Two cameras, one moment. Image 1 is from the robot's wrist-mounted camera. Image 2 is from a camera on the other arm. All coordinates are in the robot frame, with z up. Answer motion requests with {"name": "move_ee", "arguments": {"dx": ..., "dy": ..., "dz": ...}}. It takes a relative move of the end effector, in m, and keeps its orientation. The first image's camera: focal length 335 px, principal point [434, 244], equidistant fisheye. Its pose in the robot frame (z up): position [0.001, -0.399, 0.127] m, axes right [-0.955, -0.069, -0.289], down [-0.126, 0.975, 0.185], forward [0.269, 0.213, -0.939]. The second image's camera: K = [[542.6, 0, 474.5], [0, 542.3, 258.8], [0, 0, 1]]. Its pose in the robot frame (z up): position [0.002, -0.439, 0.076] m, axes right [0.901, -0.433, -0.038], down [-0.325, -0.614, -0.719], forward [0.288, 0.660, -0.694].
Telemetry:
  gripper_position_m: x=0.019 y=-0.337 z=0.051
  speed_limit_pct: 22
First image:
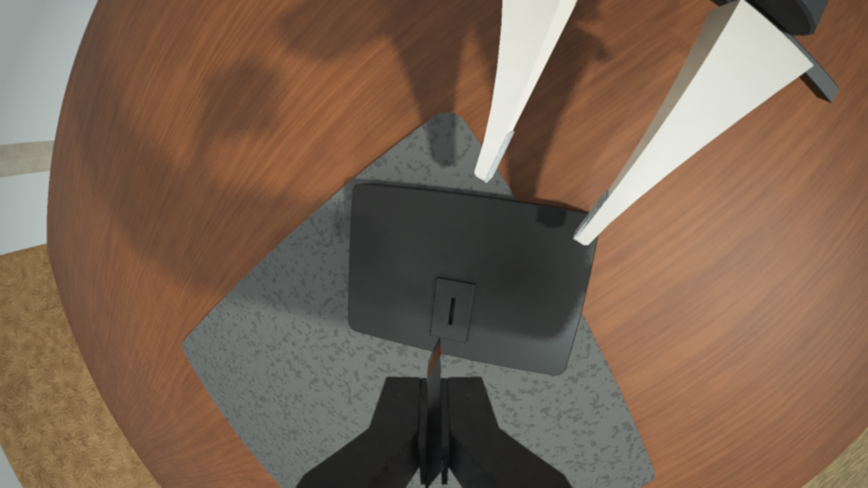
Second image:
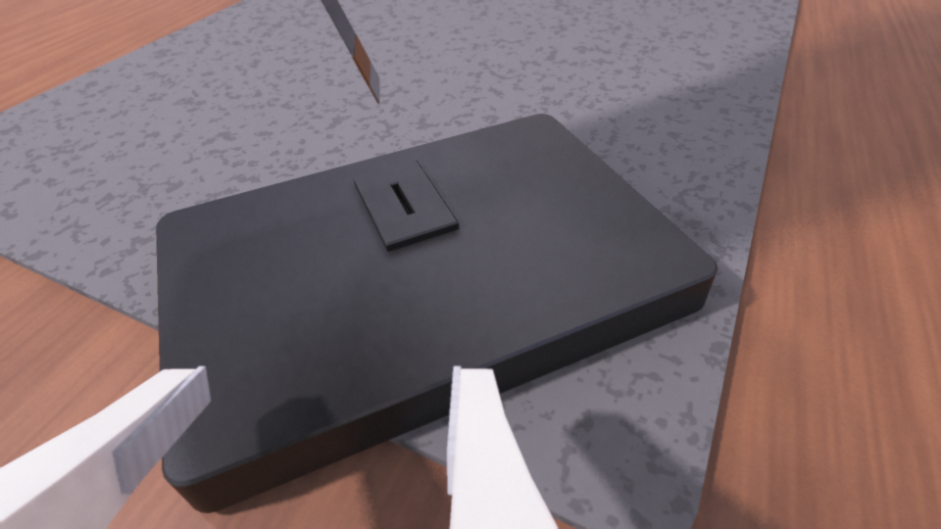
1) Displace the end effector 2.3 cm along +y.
{"name": "move_ee", "arguments": {"dx": 0.000, "dy": 0.023, "dz": 0.000}}

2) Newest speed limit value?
22%

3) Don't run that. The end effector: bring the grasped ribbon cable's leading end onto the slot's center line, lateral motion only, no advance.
{"name": "move_ee", "arguments": {"dx": 0.000, "dy": -0.005, "dz": 0.000}}
